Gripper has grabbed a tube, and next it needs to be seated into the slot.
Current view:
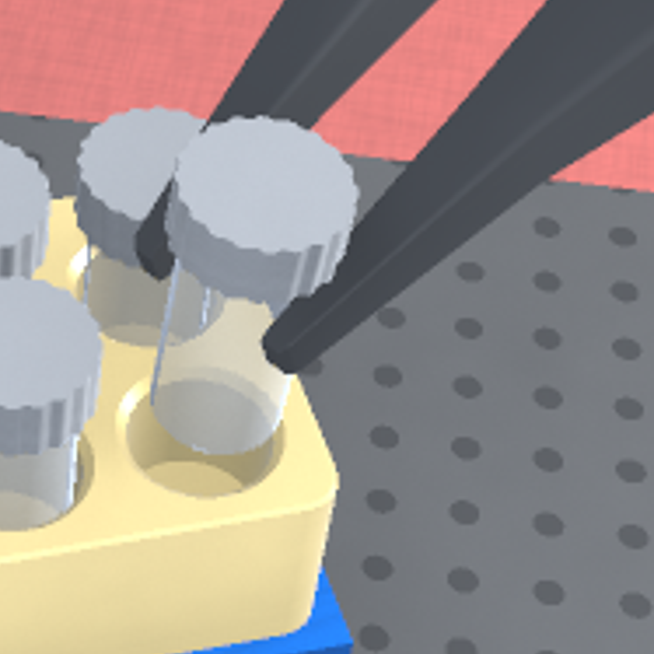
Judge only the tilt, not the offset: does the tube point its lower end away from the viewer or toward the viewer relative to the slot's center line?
Away
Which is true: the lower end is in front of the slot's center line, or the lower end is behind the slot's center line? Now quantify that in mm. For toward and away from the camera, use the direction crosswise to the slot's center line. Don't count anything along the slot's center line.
2 mm behind
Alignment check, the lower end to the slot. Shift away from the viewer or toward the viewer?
Toward
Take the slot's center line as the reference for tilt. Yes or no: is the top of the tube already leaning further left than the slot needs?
no
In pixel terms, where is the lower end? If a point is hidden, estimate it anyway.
(215, 403)
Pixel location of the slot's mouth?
(200, 429)
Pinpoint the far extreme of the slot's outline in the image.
(208, 374)
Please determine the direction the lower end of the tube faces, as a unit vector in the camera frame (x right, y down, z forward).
[-0.05, 0.66, 0.75]
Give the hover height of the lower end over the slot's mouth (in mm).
6
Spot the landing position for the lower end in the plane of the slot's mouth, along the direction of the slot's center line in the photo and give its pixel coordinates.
(211, 425)
